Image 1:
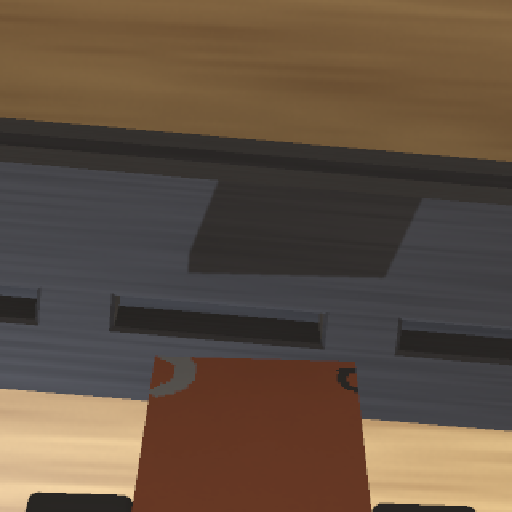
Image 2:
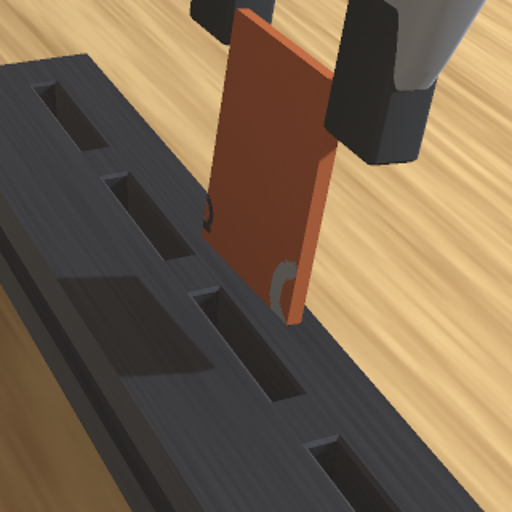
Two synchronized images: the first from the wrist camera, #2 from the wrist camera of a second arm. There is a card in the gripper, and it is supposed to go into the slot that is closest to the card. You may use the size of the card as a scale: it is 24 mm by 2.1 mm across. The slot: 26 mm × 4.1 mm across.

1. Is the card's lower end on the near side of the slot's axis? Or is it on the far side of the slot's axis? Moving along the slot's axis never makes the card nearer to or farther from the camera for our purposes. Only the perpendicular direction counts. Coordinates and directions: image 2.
Far side

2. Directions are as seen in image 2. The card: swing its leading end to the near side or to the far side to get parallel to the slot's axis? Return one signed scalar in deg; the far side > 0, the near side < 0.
4

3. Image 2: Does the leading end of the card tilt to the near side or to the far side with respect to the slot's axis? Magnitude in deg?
4° to the near side

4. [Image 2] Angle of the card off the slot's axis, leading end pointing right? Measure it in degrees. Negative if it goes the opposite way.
-6

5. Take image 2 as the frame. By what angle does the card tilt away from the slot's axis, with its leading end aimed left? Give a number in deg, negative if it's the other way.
6

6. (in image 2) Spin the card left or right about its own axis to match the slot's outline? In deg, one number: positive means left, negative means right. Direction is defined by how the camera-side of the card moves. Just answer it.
3

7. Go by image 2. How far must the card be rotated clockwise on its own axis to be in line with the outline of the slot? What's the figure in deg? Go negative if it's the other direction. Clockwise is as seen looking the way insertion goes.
3

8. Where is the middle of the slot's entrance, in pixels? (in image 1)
(218, 321)

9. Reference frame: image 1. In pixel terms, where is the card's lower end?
(254, 365)

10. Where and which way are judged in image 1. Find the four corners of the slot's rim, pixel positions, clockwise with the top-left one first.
(115, 297), (324, 315), (321, 345), (113, 327)

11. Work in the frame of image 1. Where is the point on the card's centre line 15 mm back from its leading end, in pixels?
(253, 440)

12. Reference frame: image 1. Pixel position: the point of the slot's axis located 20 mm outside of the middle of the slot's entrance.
(212, 394)

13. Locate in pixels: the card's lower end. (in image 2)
(248, 279)

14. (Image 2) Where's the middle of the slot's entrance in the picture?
(244, 340)

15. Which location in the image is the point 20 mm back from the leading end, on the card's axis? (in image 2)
(273, 138)

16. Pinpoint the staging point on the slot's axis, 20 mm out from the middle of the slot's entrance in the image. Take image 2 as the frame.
(250, 207)

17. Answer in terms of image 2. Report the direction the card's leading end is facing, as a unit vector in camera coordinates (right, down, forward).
[-0.16, 0.80, 0.58]

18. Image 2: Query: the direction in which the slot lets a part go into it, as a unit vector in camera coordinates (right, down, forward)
[-0.05, 0.77, 0.64]

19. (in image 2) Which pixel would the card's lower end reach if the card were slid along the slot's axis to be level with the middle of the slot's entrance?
(246, 317)

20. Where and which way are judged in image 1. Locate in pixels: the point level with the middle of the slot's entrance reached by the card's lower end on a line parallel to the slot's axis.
(255, 344)

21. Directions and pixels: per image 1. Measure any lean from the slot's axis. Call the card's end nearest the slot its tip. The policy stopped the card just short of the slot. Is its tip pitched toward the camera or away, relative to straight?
Its tip is pitched toward the camera.

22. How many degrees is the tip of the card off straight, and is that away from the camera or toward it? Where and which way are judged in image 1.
7°, toward the camera

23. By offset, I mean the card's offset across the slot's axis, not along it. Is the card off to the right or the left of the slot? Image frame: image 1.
It's off to the right.

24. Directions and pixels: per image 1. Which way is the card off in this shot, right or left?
It's off to the right.
